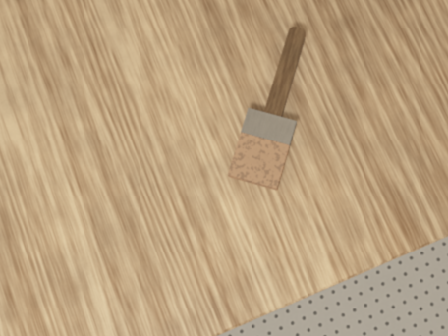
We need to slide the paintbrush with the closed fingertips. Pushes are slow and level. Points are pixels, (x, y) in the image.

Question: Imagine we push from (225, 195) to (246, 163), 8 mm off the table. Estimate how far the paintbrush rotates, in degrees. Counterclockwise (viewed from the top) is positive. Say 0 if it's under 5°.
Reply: 0
